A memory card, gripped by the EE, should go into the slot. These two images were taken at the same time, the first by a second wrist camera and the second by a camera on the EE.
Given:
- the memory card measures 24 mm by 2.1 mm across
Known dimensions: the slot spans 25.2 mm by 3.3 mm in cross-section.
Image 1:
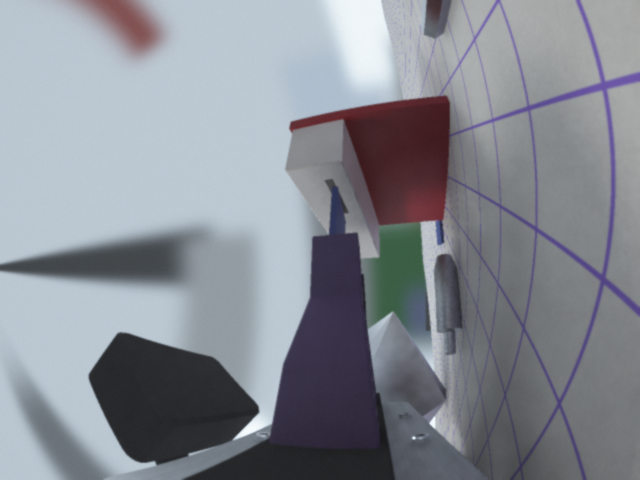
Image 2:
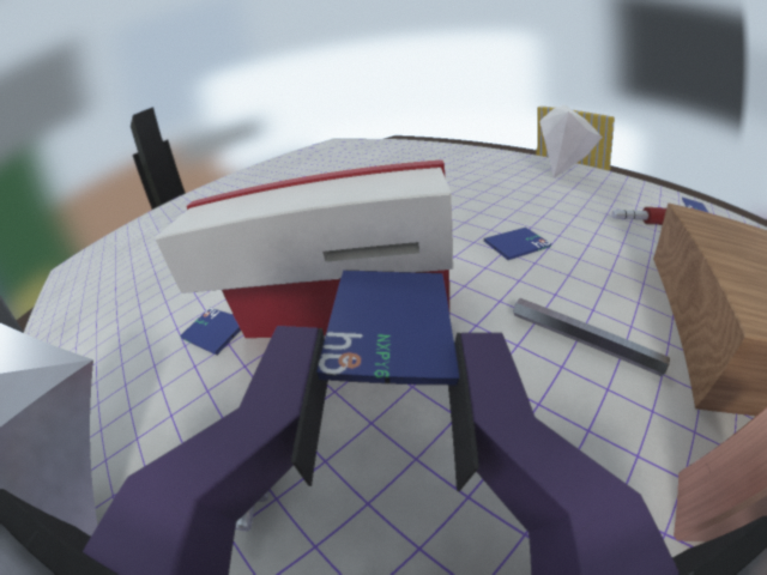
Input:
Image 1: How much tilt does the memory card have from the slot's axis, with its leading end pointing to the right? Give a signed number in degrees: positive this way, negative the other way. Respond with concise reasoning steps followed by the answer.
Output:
Leading end at (339, 205)
10 mm back along its center line: (338, 228)
If it were straight, that would be at (338, 228)
The difference has a component of 0.0 px to the right
At about 2.78 px/mm, that's 0.0 / 2.78 = 0.0 mm
Its rear end leans asin(0.0 / 10) = 0° that way
=> 0
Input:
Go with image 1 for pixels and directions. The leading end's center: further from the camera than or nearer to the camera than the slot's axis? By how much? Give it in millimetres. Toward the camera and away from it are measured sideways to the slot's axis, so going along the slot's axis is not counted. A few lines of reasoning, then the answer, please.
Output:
Image 1: leading end at (339, 205), slot at (337, 197)
Image 2: leading end at (392, 274), slot at (370, 252)
Let g be the gap along the axis, d the offset away from image 1's camera, and s the offset to the right in image 1
s ≈ 0.8 mm
In image 1 it looks 2.7 mm out along the axis: 0.82 g + 0.57 d = 2.7
In image 2 it looks 6.1 mm across the axis (right is positive): -1.0 d - 0.01 s = 6.1
Solving: g = 7.5 mm, d = -6.1 mm
=> 6.1 mm nearer
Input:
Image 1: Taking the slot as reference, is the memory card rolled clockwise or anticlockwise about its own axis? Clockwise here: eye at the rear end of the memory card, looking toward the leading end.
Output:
clockwise
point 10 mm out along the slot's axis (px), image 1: (336, 218)
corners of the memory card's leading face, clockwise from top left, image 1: (331, 186), (338, 186), (345, 220), (340, 220)
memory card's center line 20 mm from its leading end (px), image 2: (390, 332)
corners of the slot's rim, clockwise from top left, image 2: (322, 251), (418, 242), (419, 253), (325, 262)
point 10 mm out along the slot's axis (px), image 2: (367, 273)
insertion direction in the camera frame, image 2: [0.05, -0.59, 0.81]
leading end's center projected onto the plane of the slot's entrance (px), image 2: (393, 258)
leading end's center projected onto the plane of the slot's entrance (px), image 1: (340, 189)
